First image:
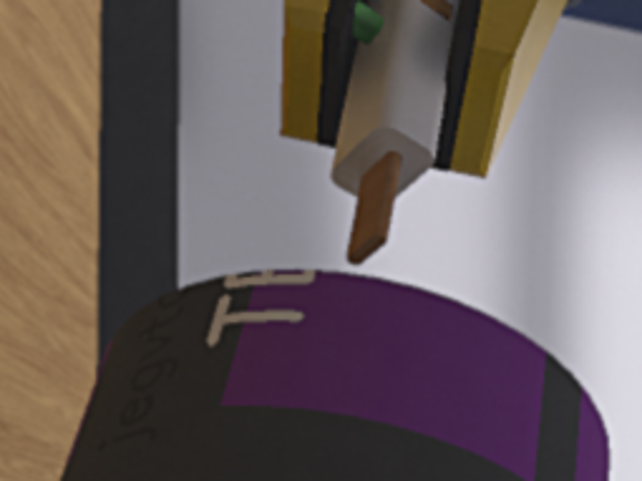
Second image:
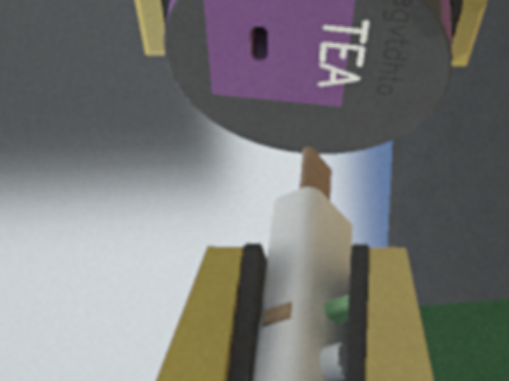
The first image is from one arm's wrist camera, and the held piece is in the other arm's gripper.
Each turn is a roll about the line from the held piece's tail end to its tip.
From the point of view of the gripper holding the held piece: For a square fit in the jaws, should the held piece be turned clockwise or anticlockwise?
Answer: Clockwise
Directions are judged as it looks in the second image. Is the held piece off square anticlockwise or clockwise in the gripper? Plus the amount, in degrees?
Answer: 29° anticlockwise
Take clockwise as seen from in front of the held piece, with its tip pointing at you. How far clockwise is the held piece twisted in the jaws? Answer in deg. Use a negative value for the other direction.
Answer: 29
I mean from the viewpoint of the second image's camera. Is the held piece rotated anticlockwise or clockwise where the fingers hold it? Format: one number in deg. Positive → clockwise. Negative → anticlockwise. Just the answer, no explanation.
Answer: -29
